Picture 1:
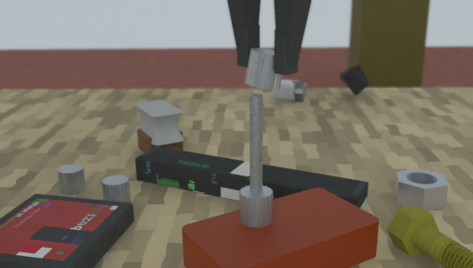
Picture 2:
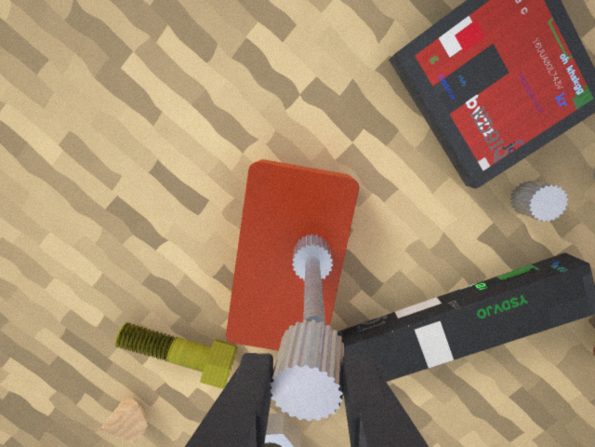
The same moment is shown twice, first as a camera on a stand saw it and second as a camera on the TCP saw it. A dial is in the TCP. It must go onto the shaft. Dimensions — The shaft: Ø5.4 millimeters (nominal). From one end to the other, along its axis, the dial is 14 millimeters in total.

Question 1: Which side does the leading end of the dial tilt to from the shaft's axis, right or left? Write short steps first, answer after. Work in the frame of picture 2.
Leading end at (312, 345)
10 mm back along its center line: (307, 378)
If it were straight, that would be at (313, 373)
The difference has a component of 5.6 px left
At about 4.78 px/mm, that's 5.6 / 4.78 = 1.2 mm
Its tail end leans asin(1.2 / 10) = 7° that way, so its leading end points right
=> Right
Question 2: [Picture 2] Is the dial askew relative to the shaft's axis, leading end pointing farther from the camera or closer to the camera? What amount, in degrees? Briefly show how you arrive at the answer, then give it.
Leading end at (312, 345)
10 mm back along its center line: (307, 378)
If it were straight, that would be at (313, 373)
The difference has a component of 5.7 px farther from the camera
At about 4.16 px/mm, that's 5.7 / 4.16 = 1.4 mm
Its tail end leans asin(1.4 / 10) = 8° that way, so its leading end points closer to the camera
=> 8 degrees closer
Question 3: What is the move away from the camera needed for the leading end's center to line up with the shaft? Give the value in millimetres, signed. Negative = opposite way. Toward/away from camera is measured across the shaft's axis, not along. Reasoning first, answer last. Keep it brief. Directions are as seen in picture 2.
Picture 2: leading end at (312, 345), shaft at (314, 325)
Picture 1: leading end at (262, 85), shaft at (256, 95)
Let g be the gap along the axis, d the offset away from picture 2's camera, and s the offset to the right in picture 2
s ≈ -0.6 mm
In picture 2 it looks 4.5 mm out along the axis: 0.5 g + 0.87 d + 0.01 s = 4.5
In picture 1 it looks 4.1 mm out along the axis: 0.97 g + 0.17 d + 0.17 s = 4.1
Solving: g = 3.8 mm, d = 3.0 mm
=> -3.0
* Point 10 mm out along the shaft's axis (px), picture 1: (256, 71)
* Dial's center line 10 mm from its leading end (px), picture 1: (266, 61)
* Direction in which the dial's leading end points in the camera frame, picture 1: [-0.17, 0.94, 0.30]
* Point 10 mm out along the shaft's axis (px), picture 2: (315, 349)
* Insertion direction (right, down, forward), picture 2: [0.03, -0.24, 0.97]
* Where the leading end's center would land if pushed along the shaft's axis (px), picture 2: (312, 336)
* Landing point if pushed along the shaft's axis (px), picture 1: (262, 94)
